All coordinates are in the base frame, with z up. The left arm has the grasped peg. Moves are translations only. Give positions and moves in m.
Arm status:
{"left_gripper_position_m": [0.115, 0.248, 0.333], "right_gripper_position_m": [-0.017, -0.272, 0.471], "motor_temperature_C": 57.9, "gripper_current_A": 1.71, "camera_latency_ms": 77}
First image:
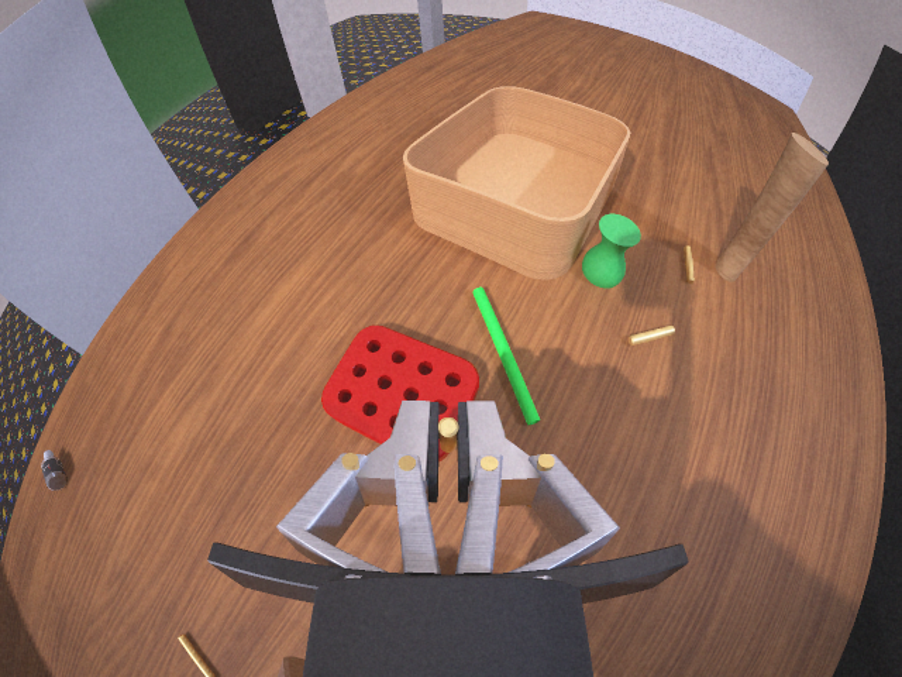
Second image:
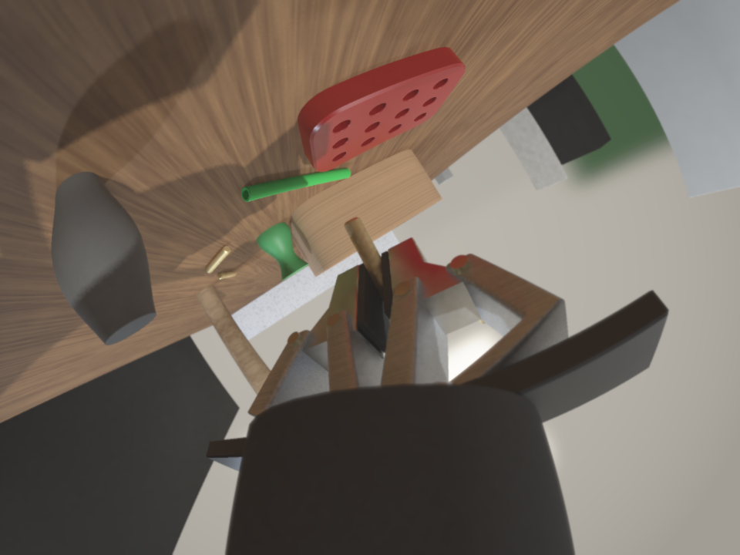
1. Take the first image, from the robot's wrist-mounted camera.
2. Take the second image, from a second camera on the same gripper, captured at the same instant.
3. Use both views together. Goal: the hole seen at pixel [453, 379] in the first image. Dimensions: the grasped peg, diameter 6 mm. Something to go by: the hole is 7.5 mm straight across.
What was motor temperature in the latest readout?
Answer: 57.9 C
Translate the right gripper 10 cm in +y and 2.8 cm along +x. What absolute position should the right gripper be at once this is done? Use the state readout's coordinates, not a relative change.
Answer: [0.011, -0.172, 0.471]
